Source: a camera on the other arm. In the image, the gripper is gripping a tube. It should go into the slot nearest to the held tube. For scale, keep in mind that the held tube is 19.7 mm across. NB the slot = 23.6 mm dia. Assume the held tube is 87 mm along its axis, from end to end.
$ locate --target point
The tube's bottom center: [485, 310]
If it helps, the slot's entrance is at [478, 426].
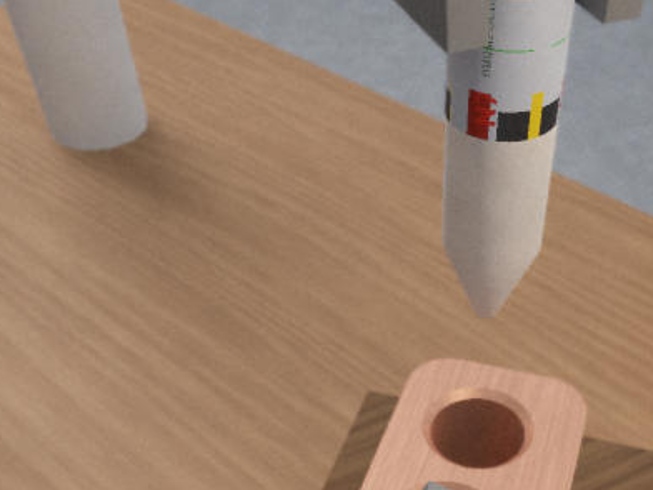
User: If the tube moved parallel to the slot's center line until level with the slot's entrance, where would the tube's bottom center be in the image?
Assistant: [476, 424]

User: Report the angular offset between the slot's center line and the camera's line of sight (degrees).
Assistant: 43°

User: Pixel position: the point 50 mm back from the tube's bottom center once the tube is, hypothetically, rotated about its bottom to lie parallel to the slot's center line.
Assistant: [504, 75]

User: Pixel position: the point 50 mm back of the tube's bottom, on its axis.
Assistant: [504, 75]

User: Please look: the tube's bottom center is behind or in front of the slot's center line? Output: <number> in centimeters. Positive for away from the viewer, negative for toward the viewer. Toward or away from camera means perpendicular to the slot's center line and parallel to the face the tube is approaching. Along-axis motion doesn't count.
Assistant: 0.07

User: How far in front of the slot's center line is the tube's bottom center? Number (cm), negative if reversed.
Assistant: -0.07

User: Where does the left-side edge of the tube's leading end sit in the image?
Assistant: [474, 309]

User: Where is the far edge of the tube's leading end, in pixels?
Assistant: [486, 303]

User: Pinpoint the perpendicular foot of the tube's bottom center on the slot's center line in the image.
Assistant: [487, 312]
